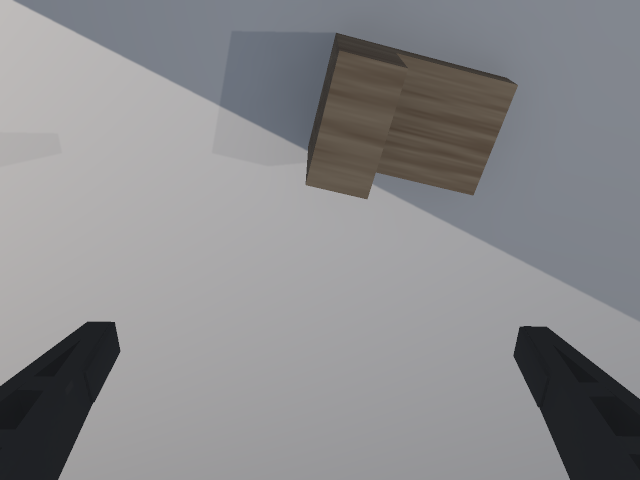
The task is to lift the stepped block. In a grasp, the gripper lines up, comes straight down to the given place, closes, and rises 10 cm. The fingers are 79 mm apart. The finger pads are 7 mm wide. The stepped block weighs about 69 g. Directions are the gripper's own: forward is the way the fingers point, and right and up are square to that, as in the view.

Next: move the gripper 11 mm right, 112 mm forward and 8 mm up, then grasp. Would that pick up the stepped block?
No.

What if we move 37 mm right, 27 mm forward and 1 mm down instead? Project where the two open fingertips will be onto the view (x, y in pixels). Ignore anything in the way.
(308, 273) and (631, 277)

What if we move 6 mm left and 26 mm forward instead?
(129, 270) and (457, 274)
